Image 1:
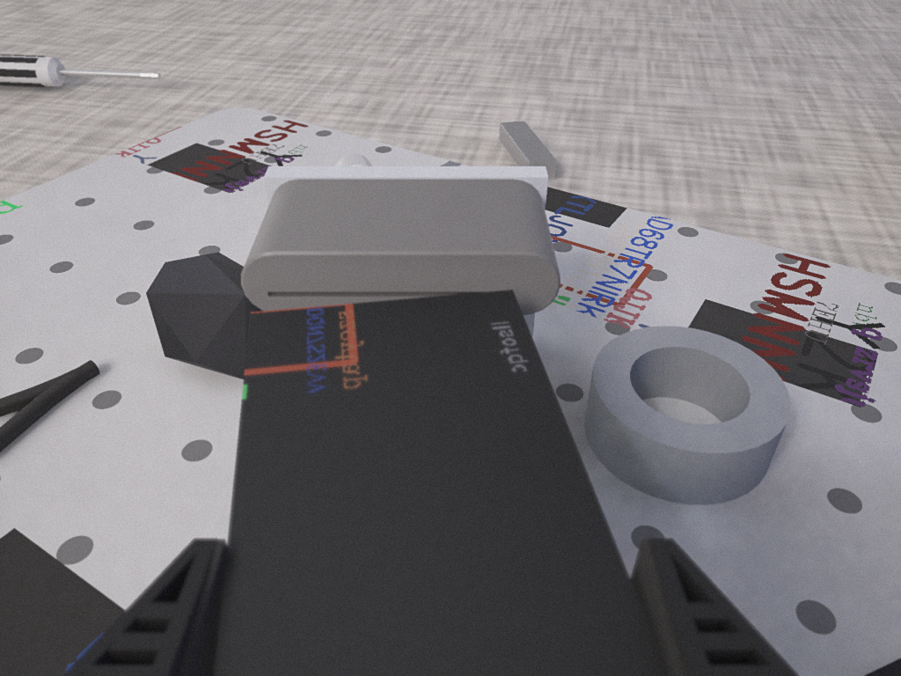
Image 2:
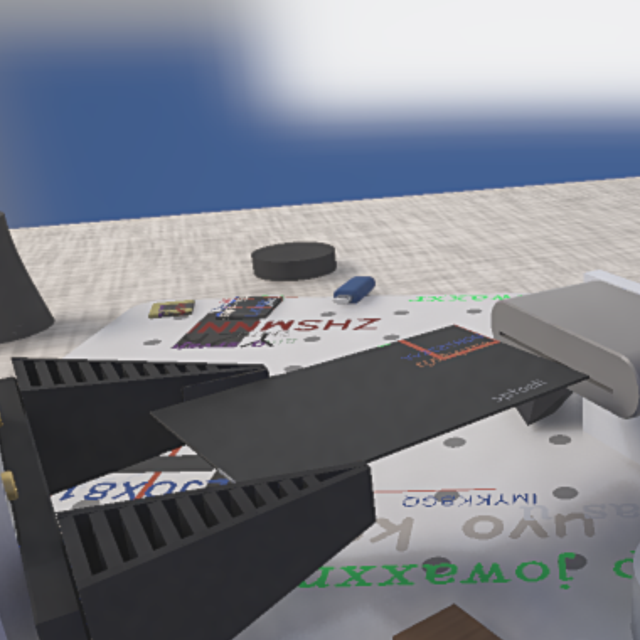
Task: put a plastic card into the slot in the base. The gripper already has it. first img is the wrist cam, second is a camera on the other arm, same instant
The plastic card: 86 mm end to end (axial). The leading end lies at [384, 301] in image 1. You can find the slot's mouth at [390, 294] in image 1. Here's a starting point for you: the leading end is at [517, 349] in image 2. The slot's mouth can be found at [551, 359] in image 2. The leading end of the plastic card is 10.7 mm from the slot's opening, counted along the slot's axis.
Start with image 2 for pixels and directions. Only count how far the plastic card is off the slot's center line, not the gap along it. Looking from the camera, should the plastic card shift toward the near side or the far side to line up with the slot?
Far side

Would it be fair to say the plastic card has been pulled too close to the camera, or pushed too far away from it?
pulled

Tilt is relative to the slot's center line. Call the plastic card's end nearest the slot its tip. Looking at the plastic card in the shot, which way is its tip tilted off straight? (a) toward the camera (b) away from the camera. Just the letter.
b

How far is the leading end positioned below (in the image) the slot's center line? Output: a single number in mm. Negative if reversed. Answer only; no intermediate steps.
-5.0

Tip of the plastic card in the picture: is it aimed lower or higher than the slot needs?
higher
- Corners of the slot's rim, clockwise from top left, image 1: [271, 291], [508, 291], [507, 296], [272, 296]
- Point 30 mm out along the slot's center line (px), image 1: [381, 383]
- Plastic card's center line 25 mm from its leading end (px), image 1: [396, 381]
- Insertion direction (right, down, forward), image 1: [0.00, -0.61, 0.79]
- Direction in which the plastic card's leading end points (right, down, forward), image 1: [-0.15, -0.61, 0.78]
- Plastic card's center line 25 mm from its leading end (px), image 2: [440, 374]
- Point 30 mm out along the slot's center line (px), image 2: [454, 384]
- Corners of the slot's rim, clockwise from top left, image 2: [501, 331], [610, 388], [610, 393], [501, 336]
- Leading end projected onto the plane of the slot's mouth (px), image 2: [550, 341]
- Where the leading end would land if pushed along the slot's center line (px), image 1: [387, 273]
